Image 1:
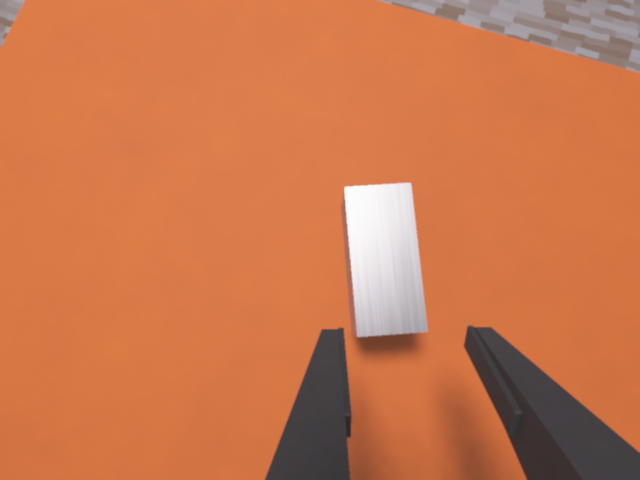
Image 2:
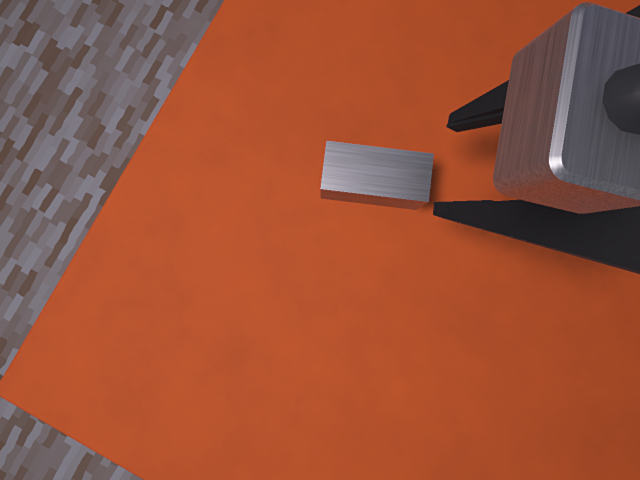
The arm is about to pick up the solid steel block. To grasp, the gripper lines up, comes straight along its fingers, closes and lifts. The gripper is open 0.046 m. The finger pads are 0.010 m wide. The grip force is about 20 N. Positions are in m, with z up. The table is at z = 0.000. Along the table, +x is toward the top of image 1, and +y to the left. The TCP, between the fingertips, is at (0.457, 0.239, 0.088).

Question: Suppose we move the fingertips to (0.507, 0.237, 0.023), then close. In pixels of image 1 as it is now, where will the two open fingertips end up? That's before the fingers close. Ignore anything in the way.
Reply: (340, 237) and (420, 236)

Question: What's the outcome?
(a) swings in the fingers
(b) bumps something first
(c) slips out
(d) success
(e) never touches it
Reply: d

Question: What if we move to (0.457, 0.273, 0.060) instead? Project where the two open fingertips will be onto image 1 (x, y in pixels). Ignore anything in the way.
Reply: (266, 331) and (367, 330)

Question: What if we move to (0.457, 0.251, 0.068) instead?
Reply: (313, 333) and (420, 331)

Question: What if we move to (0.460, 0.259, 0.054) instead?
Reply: (296, 326) and (395, 325)

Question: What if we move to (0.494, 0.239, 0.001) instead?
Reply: (335, 264) and (409, 263)

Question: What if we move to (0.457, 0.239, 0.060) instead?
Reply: (340, 331) and (442, 330)

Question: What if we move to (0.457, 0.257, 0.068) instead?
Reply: (300, 333) and (406, 331)

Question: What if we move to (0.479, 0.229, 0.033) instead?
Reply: (356, 286) and (443, 284)

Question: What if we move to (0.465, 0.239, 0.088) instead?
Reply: (344, 315) and (465, 314)
